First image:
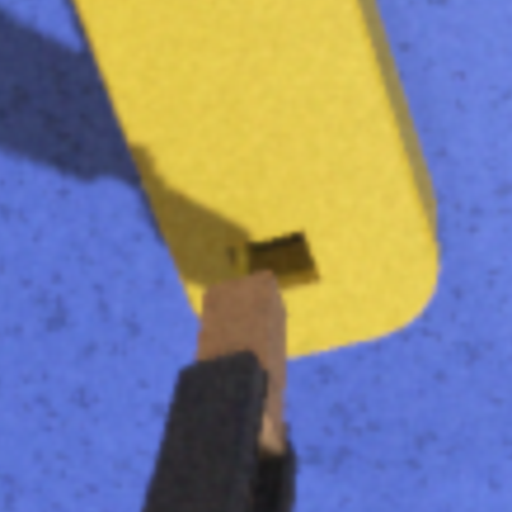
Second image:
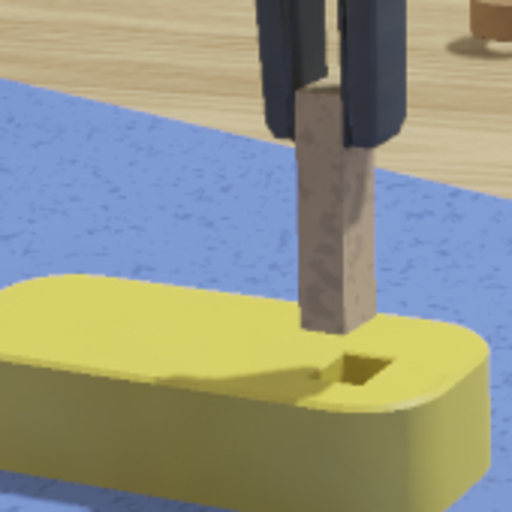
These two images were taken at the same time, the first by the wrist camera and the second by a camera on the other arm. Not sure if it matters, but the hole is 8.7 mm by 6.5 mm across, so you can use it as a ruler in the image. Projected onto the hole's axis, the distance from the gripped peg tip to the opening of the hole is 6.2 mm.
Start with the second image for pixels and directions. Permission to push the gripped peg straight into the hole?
Not yet. Swing the gripped peg's back end 3° closer to the camera, pivoting on its leading end. Move the gripped peg 1.3 mm right and 2.3 mm farther from the camera. Then slide it straight in.

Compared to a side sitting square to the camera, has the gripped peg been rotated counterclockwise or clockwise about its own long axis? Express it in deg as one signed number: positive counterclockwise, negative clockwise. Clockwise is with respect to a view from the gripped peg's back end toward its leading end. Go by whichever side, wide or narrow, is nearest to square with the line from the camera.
-27
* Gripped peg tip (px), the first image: [245, 300]
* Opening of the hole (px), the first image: [274, 266]
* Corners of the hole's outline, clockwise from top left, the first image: [227, 250], [302, 231], [320, 281], [246, 300]
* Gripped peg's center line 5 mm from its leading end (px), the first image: [244, 323]
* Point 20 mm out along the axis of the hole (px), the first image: [258, 364]
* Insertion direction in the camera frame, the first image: [-0.05, -0.41, 0.91]
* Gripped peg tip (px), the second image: [338, 323]
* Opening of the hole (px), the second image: [351, 367]
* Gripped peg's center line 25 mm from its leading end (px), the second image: [334, 98]
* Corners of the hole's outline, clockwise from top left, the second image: [308, 377], [343, 351], [394, 358], [360, 384]
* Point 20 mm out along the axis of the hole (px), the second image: [344, 195]
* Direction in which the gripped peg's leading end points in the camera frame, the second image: [0.00, 0.93, 0.36]
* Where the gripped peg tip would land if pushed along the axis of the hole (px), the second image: [340, 375]
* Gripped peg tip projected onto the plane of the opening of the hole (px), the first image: [251, 271]

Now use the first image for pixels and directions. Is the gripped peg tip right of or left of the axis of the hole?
Left
